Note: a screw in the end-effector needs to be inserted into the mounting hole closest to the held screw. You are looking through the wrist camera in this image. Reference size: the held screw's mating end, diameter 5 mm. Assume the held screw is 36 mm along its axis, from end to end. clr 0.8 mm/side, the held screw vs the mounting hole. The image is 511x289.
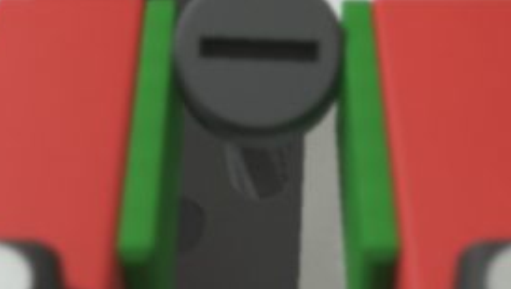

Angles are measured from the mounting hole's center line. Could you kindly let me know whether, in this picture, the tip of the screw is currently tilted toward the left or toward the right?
The tip is tilted toward the right.

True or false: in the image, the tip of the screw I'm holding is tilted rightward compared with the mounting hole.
True

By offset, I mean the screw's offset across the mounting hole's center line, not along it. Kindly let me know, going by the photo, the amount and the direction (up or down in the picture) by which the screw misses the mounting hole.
Up, 1 mm

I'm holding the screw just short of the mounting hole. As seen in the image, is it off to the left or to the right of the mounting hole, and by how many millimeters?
To the right, 3 mm

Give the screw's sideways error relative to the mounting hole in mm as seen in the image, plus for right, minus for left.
+3 mm

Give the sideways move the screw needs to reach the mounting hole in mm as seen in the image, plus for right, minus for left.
-3 mm

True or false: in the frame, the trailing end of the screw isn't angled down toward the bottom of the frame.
True

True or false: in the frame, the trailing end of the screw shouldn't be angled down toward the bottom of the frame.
False

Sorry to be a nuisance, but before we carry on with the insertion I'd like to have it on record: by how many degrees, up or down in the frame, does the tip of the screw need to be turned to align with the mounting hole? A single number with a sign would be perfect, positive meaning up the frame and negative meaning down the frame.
+3°
